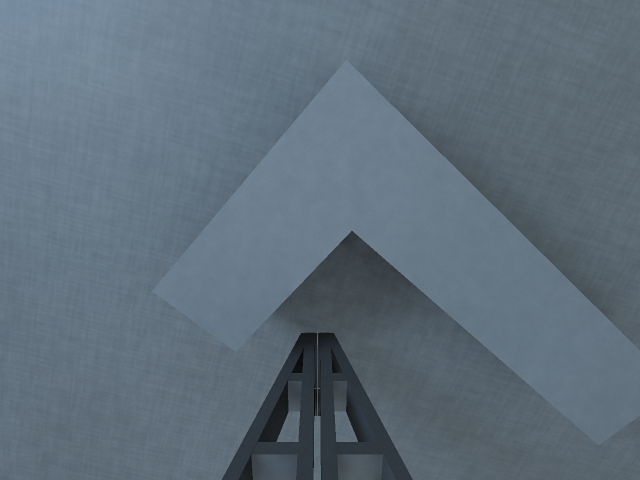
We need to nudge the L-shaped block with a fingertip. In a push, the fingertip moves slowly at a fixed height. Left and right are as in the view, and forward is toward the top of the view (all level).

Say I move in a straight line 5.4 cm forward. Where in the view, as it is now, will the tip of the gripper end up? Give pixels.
(317, 178)

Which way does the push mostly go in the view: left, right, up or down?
up

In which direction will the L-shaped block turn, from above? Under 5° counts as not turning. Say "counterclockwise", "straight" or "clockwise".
clockwise
